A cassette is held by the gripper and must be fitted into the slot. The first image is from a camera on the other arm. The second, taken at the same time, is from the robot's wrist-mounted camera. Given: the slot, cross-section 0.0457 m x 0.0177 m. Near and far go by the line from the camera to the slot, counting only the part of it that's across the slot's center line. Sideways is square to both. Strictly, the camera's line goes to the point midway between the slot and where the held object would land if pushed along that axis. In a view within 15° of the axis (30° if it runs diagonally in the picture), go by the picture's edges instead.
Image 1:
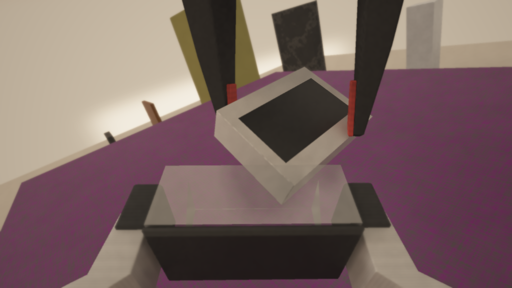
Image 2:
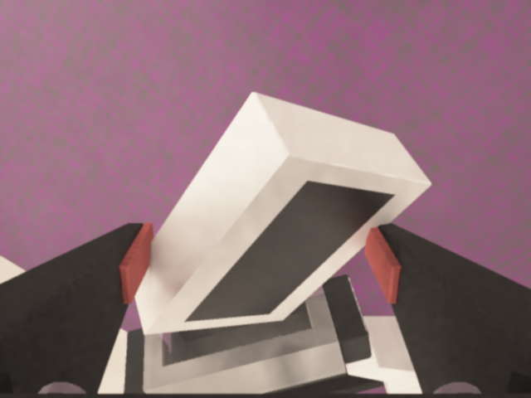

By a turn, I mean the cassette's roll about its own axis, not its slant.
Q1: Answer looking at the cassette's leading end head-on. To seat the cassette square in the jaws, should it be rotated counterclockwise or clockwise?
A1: Counterclockwise
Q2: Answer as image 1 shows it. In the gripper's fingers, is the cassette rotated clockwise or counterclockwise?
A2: Clockwise
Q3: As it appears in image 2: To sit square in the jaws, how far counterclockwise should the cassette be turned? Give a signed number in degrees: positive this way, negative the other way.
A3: -25
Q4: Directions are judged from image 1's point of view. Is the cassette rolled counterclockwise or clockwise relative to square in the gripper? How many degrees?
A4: Clockwise, 25 degrees
